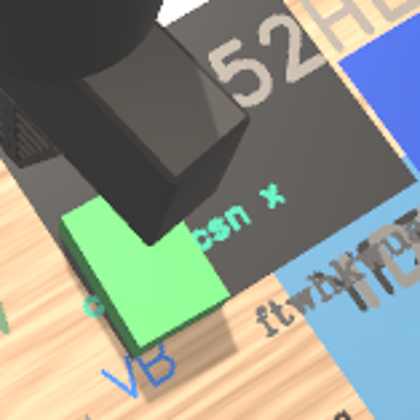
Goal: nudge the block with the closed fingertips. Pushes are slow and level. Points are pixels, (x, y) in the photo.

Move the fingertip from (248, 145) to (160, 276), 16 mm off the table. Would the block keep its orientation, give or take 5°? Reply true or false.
false
